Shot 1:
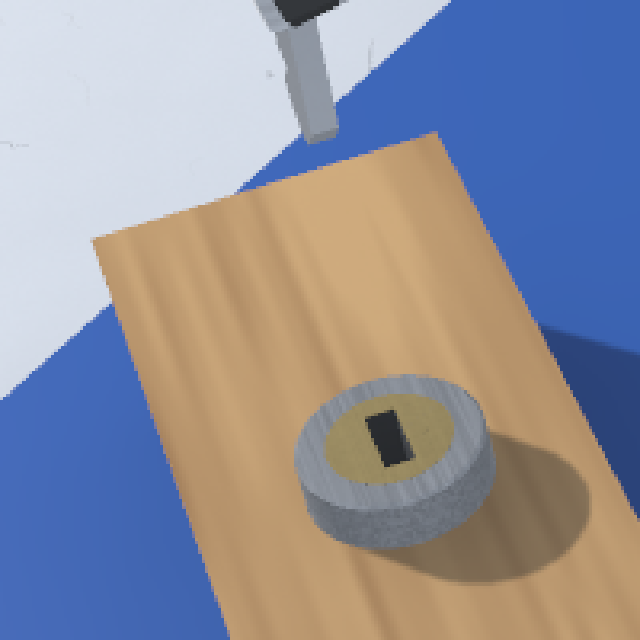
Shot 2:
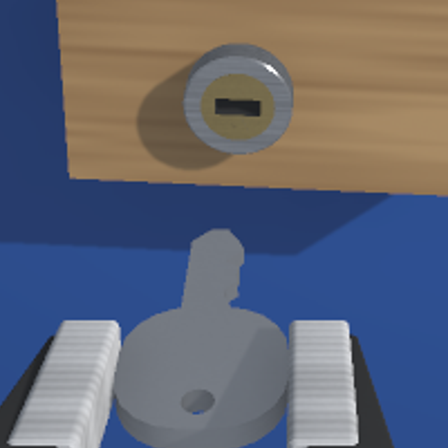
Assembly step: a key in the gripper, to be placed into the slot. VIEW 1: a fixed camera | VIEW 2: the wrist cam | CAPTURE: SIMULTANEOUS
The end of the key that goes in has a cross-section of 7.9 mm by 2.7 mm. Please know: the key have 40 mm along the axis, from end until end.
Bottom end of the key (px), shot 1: (318, 134)
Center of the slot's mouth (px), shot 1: (389, 438)
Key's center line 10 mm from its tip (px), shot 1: (300, 51)
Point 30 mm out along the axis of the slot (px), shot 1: (331, 224)
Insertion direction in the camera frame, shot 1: [0.04, 0.75, 0.67]
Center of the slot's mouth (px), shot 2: (237, 107)
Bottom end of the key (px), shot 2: (220, 236)
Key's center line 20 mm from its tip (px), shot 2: (209, 326)
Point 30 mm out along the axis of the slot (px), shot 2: (225, 191)
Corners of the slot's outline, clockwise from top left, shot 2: (214, 98), (260, 100), (260, 116), (214, 114)
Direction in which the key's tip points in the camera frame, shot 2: [0.01, -0.51, 0.86]
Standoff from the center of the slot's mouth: 41.1 mm
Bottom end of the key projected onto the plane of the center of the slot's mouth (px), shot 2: (238, 112)
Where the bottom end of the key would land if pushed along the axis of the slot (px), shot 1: (398, 434)

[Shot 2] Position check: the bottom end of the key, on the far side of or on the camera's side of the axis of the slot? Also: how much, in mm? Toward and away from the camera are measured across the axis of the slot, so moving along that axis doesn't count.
1.0 mm to the far side

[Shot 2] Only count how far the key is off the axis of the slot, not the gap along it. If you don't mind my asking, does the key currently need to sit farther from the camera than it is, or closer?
closer

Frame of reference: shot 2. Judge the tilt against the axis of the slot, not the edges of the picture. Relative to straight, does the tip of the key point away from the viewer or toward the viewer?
toward

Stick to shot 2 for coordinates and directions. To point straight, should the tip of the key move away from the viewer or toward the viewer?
away

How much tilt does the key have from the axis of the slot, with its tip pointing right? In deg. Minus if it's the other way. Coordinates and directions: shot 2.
-0.4

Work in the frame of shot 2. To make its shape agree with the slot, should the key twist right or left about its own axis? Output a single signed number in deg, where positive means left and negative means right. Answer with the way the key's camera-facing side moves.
-2.9

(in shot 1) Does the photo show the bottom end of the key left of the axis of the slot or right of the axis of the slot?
Right
